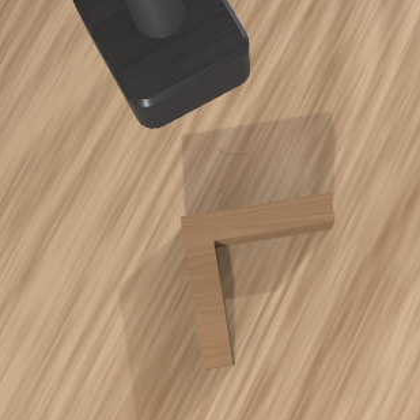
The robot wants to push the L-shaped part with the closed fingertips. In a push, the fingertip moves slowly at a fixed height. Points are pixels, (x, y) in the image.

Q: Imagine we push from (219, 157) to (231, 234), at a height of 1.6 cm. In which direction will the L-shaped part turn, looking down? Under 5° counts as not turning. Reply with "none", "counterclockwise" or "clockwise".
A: none
